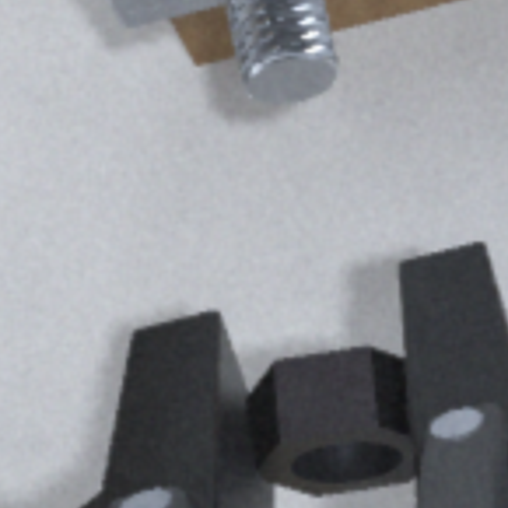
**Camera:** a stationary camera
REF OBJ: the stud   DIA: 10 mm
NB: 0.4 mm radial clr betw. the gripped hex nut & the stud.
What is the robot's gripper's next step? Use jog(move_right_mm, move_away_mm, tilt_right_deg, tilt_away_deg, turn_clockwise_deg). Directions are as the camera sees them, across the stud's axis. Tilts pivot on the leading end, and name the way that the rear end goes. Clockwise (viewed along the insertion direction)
jog(1.5, -0.2, 6, -1, 0)

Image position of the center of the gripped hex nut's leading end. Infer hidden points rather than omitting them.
(339, 381)

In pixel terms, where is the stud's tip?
(291, 81)

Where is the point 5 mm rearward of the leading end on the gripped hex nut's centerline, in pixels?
(343, 428)

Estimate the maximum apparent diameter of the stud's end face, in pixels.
97 px

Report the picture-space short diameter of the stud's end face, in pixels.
46 px

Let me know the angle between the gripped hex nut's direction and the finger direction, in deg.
39°

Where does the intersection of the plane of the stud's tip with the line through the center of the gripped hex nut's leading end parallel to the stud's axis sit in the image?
(276, 85)

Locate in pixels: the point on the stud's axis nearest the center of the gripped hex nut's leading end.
(354, 376)

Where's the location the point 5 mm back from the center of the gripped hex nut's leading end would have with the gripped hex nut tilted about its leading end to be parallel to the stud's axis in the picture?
(349, 427)
